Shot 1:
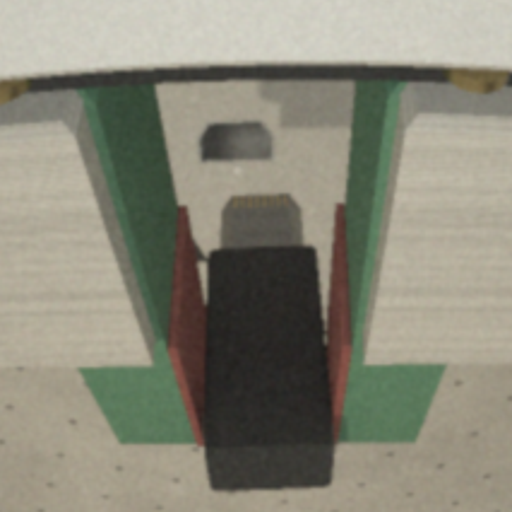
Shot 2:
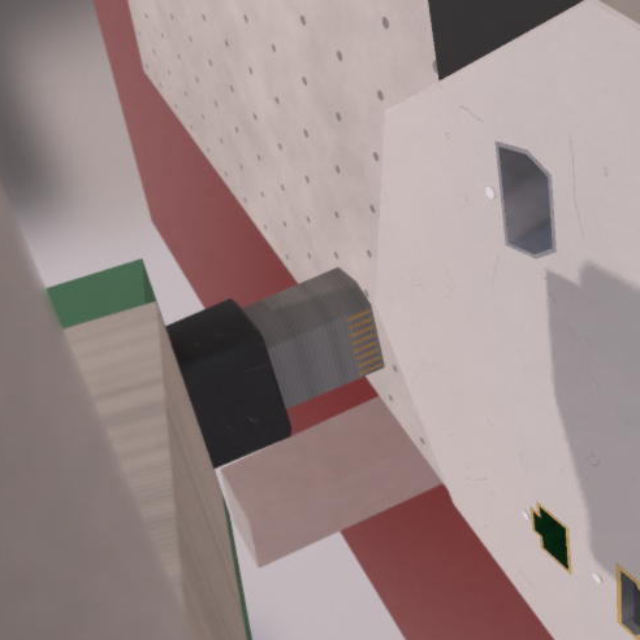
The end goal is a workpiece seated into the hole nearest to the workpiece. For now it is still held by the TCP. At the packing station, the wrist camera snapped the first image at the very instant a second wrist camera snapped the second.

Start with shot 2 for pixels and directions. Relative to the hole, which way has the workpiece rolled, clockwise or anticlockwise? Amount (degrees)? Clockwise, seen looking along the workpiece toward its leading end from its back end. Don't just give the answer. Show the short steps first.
Across its leading end, its midline runs from (353, 277) to (373, 365)
Matched to the hole, that would run from (353, 277) to (373, 365)
So it's rolled about 0°
Final answer: 0°
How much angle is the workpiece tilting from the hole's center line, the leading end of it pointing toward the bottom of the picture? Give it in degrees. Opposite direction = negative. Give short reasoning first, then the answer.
Leading end at (363, 323)
20 mm back along its center line: (241, 375)
If it were straight, that would be at (243, 378)
The difference has a component of 3.3 px toward the top of the picture
At about 6.63 px/mm, that's 3.3 / 6.63 = 0.5 mm
Its back end leans asin(0.5 / 20) = 1° that way, so its leading end points toward the bottom of the picture
Final answer: 1
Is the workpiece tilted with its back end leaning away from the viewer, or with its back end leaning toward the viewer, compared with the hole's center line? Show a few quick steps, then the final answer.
If it were straight, the workpiece would be seen about 71° from end-on
It's seen about 74° from end-on
Its back end leans 74 - 71 = 3° away from the viewer, so its leading end points toward the viewer
Final answer: Away
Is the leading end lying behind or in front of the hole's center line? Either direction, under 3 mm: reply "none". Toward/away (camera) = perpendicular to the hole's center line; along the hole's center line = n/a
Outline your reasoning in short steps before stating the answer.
Shot 2: leading end at (363, 323), hole at (526, 204)
Shot 1: leading end at (261, 211), hole at (235, 141)
Let g be the gap along the axis, d the offset away from shot 2's camera, and s the offset downward in shot 2
s ≈ 6.1 mm
In shot 2 it looks 25.6 mm out along the axis: 0.85 g + 0.52 d - 0.01 s = 25.6
In shot 1 it looks 5.3 mm across the axis (right is positive): 0.59 d + 0.81 s = 5.3
Solving: g = 29.8 mm, d = 0.6 mm
Final answer: none
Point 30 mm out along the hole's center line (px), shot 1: (234, 224)
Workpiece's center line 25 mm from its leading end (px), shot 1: (264, 306)
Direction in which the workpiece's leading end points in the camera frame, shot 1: [-0.04, -0.81, 0.58]
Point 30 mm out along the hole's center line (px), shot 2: (346, 286)
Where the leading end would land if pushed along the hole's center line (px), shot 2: (541, 241)
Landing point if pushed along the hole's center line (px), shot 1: (259, 130)
